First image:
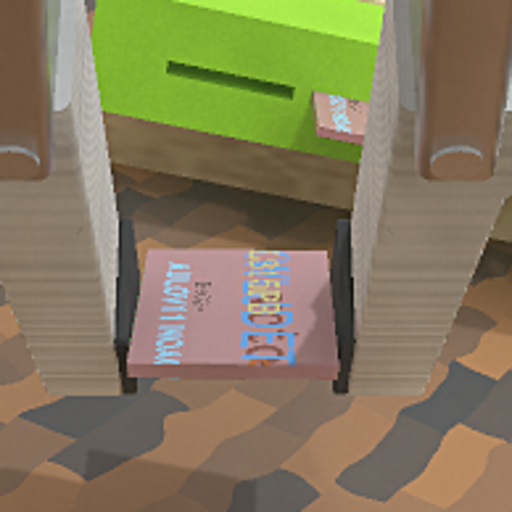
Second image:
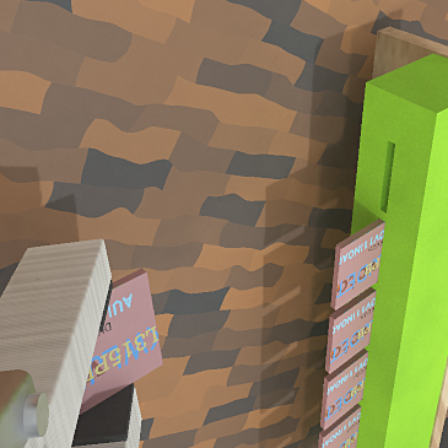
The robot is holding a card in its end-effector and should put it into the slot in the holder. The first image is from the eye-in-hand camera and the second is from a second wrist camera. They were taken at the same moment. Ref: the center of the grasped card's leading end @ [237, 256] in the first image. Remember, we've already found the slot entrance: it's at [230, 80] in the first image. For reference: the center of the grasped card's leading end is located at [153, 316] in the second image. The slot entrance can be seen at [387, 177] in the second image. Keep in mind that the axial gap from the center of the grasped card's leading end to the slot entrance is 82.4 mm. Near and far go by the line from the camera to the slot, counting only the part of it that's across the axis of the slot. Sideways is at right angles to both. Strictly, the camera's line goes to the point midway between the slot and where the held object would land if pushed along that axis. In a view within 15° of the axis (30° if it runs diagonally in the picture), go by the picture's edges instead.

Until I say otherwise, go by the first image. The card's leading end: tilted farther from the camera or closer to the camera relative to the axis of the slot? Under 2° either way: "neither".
neither
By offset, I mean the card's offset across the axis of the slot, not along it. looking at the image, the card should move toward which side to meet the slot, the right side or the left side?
the left side
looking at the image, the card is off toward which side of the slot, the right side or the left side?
the right side
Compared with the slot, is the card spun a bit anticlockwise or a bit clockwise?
anticlockwise
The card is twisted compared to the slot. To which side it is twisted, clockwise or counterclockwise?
Counterclockwise
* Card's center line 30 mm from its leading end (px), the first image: [233, 362]
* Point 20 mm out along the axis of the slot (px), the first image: [230, 114]
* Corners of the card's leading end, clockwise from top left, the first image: [148, 248], [326, 250], [326, 264], [148, 262]
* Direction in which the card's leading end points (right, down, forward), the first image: [0.02, -0.48, 0.88]
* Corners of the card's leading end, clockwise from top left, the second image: [142, 267], [147, 271], [163, 363], [158, 359]
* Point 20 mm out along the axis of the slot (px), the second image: [340, 203]
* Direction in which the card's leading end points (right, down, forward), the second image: [0.81, -0.25, 0.53]
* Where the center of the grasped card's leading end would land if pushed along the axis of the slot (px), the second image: [389, 181]
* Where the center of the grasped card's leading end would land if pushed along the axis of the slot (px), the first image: [236, 77]
